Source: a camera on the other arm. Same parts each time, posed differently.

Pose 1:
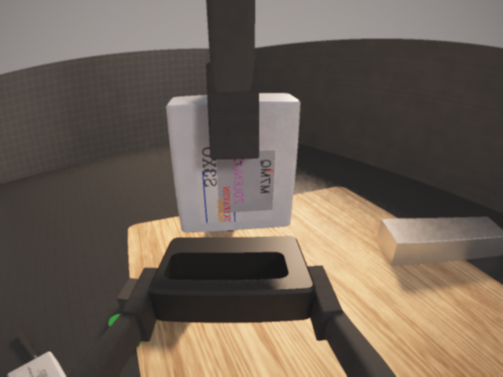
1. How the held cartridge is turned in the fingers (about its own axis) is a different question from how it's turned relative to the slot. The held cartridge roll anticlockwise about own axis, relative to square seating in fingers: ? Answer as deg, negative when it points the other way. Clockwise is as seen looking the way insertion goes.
5
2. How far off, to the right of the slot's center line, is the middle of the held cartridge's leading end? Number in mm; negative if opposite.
4.7
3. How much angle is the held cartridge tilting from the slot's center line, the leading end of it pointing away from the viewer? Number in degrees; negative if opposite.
11
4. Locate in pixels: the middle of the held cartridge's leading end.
(235, 218)
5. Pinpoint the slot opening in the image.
(226, 265)

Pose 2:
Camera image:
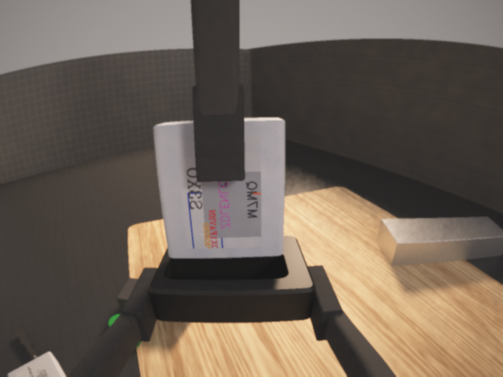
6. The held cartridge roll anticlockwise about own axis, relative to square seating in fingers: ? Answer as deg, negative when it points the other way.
0
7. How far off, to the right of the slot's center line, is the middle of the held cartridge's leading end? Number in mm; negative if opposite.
0.2
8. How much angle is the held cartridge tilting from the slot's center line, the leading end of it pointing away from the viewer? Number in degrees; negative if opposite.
0
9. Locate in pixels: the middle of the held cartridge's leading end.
(225, 247)
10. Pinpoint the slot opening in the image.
(226, 265)

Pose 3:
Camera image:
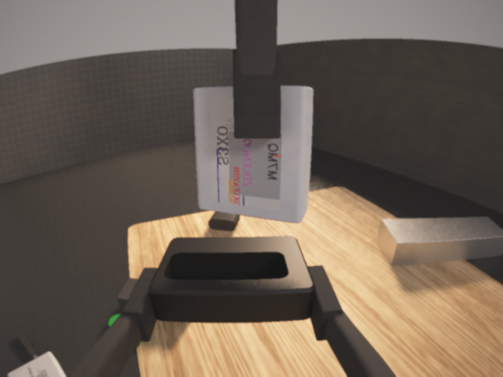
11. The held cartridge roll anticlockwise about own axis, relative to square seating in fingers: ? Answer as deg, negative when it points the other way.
-22
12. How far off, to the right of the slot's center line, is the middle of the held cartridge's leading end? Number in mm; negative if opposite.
12.1
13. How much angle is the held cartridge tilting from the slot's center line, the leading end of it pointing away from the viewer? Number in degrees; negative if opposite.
1
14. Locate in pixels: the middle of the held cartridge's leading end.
(252, 209)
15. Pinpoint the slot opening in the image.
(226, 265)

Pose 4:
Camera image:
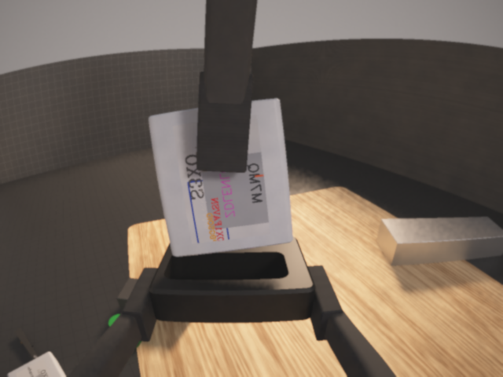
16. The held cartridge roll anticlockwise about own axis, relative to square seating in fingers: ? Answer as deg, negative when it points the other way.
1
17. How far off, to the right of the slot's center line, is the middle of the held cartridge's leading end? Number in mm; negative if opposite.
2.9
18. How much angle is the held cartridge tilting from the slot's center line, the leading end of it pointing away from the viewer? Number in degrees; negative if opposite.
-6
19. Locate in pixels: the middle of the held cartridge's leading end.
(232, 242)
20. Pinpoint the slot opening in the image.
(226, 265)

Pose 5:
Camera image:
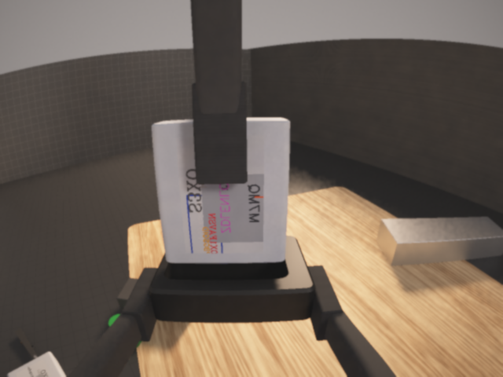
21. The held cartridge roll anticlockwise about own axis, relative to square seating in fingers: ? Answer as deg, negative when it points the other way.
0
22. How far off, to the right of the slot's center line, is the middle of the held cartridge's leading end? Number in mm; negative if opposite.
0.0
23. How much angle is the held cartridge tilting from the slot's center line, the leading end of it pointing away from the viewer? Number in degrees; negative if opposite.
0
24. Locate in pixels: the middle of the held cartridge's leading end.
(225, 252)
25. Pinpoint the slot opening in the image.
(226, 265)

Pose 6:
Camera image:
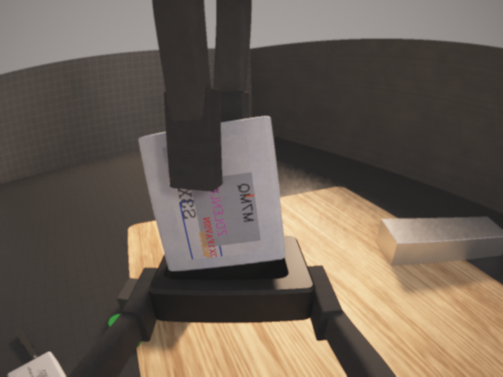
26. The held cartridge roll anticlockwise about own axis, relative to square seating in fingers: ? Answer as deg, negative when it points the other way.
18
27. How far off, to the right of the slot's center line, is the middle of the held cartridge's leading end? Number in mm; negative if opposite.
0.5
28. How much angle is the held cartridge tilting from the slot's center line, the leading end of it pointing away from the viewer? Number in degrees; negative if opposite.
-3
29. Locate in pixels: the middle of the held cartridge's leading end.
(227, 256)
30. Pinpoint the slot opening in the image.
(226, 265)

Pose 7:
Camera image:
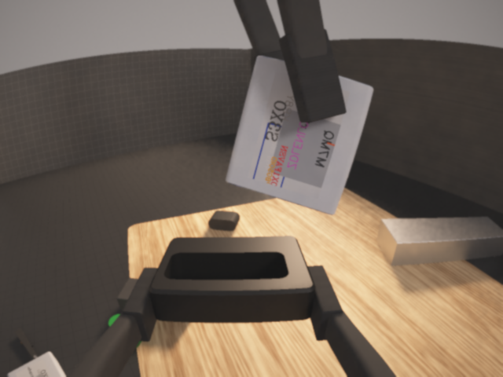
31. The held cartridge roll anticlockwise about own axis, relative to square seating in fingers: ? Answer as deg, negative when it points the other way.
-24
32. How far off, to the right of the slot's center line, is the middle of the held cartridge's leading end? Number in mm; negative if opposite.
23.8
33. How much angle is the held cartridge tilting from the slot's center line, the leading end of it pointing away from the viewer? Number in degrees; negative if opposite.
-1
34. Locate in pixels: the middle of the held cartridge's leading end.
(281, 194)
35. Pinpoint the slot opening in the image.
(226, 265)

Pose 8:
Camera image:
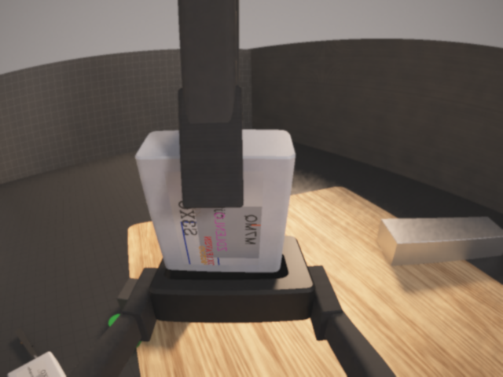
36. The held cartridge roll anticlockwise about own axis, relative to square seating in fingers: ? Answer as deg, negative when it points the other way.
0
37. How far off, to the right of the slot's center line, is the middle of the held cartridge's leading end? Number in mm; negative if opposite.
-1.3
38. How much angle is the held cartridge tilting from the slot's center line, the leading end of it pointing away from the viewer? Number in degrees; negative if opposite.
20
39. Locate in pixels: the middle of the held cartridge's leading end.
(222, 255)
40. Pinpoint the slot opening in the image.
(226, 265)
